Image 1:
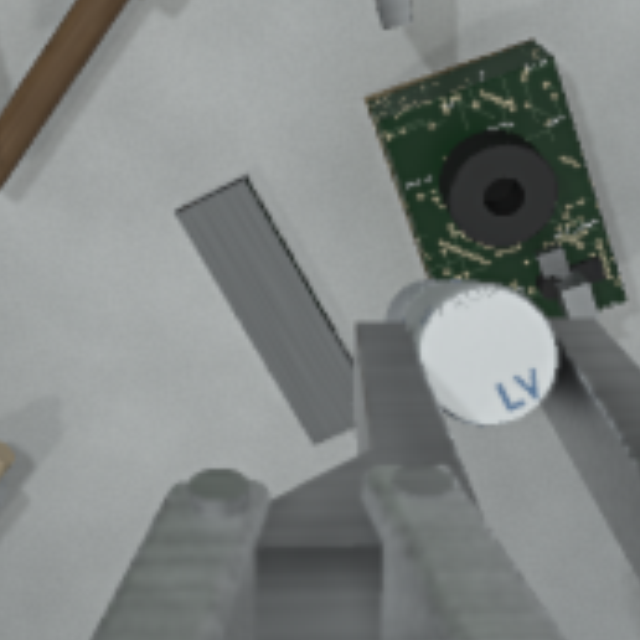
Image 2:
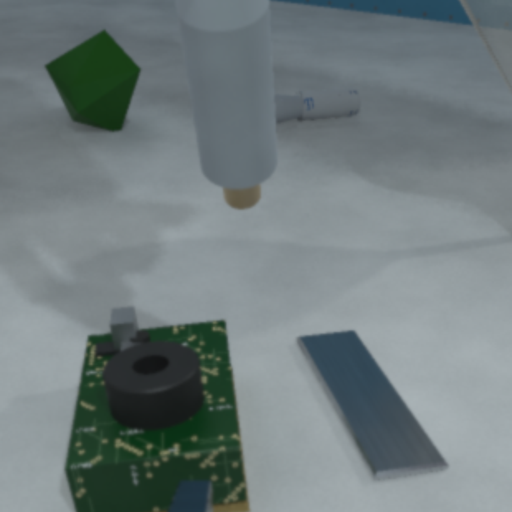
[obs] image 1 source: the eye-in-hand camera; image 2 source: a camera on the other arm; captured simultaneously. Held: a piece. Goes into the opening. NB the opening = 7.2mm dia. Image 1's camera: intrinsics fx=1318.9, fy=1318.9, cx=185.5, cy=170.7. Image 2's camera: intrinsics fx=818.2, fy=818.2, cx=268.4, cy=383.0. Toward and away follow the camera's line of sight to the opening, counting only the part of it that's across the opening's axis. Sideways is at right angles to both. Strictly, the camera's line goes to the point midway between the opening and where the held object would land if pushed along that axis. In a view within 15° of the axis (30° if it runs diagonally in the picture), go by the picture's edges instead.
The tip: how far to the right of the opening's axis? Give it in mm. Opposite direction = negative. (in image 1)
-21

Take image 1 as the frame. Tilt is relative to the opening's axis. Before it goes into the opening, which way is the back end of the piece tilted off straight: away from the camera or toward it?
The back end is tilted 23.0° toward the camera.

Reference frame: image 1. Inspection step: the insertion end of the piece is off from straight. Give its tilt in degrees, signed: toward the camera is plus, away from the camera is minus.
-23.0°

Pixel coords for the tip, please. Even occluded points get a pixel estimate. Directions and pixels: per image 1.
(425, 321)

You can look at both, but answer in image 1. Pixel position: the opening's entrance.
(504, 197)

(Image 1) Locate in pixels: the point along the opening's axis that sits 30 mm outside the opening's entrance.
(553, 263)

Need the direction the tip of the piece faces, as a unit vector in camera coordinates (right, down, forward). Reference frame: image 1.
[0.11, 0.07, 0.99]

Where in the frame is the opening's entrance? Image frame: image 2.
(150, 364)

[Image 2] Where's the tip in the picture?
(242, 196)

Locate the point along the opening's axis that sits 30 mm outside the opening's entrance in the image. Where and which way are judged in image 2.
(124, 219)

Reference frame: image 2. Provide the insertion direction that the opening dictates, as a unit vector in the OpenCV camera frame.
[0.08, 0.84, 0.54]

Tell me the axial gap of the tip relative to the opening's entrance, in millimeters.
31 mm

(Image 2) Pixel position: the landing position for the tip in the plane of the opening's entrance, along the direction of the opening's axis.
(257, 348)

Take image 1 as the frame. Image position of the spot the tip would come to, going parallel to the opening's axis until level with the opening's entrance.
(391, 246)

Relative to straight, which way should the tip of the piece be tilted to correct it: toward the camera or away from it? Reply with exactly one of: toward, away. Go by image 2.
toward

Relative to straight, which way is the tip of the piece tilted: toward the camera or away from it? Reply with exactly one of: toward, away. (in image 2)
away
